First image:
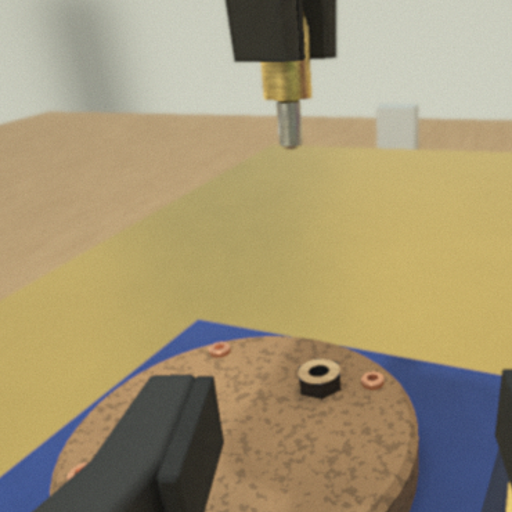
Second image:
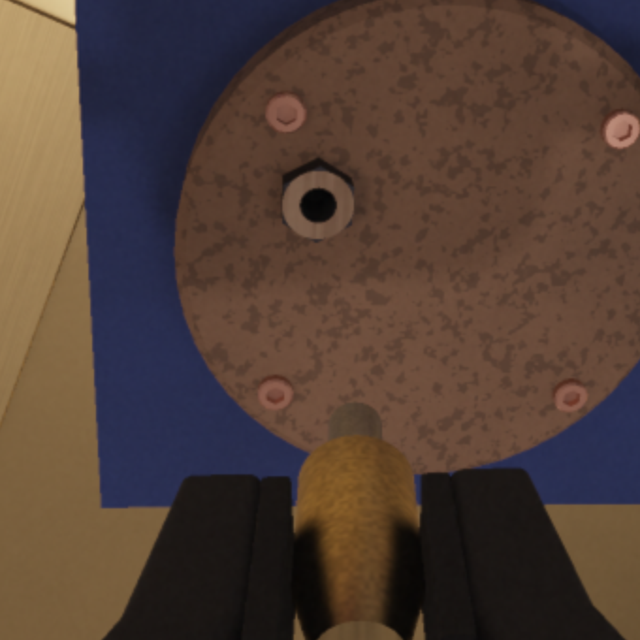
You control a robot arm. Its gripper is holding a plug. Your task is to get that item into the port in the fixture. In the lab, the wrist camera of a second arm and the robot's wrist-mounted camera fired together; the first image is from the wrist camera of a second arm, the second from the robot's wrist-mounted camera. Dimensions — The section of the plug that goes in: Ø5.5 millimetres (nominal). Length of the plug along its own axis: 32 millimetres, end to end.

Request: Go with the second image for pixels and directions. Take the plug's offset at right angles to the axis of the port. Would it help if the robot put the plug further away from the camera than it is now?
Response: No
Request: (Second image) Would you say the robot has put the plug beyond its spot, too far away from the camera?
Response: Yes
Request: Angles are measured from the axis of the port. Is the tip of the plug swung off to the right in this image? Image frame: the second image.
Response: Yes.
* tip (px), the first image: (291, 147)
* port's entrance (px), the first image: (318, 370)
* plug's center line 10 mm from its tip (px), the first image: (288, 103)
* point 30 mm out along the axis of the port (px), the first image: (309, 274)
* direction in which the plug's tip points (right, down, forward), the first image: [0.02, 0.93, 0.37]
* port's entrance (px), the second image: (318, 205)
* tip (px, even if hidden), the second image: (355, 420)
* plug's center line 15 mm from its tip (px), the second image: (356, 510)
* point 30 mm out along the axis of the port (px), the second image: (331, 281)
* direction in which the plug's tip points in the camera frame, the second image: [-0.03, -0.45, 0.89]
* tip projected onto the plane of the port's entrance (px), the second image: (318, 214)
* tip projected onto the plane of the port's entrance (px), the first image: (313, 370)
